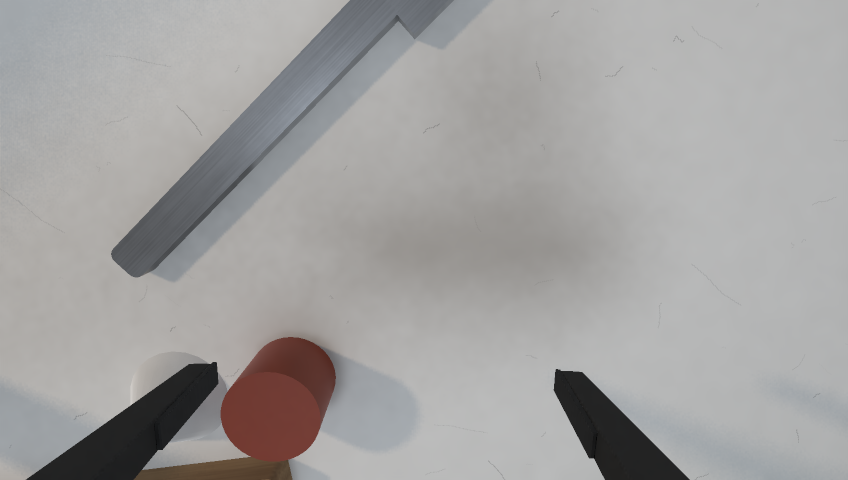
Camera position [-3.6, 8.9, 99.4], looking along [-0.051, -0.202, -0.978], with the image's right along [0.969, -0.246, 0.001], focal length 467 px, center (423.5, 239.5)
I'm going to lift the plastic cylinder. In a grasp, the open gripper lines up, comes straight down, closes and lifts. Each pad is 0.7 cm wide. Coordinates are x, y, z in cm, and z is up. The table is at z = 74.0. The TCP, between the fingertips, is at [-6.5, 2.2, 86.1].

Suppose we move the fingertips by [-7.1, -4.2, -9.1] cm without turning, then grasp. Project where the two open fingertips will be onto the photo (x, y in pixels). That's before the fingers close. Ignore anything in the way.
[191, 390] and [390, 394]

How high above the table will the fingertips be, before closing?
3.0 cm

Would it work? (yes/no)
yes

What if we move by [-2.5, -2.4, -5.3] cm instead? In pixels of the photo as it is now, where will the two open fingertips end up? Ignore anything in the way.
[234, 374] and [475, 379]
